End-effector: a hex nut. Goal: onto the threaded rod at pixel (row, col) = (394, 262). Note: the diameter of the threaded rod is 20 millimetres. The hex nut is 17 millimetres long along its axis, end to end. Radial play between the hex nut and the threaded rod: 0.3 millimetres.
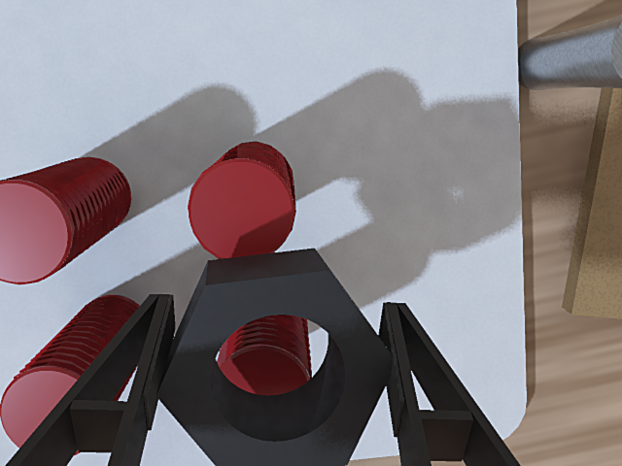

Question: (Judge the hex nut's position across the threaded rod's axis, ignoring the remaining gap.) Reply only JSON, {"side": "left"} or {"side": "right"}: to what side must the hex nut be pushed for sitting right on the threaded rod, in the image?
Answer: {"side": "left"}
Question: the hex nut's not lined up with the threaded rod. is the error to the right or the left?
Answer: to the right
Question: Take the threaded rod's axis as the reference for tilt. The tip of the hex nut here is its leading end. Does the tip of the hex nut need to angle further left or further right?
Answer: Further right
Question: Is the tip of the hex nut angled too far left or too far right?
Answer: Too far left
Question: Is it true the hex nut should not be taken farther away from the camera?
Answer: No
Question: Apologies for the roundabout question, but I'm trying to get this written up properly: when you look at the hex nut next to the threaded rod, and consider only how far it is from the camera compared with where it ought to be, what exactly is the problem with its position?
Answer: It's too close to the camera
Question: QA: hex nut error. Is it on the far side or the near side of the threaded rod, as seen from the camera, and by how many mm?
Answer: Near side, 13 mm
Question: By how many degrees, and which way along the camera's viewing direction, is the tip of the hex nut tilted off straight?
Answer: 2° away from the camera
